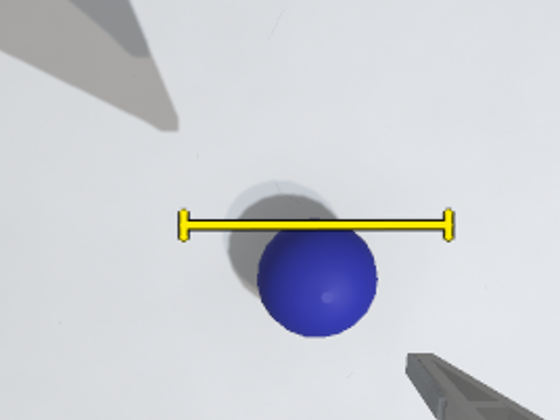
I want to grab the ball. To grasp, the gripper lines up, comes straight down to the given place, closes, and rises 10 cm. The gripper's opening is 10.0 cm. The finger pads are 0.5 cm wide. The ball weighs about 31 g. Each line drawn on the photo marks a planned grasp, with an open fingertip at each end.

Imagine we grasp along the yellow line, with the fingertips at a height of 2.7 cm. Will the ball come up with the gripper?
No.
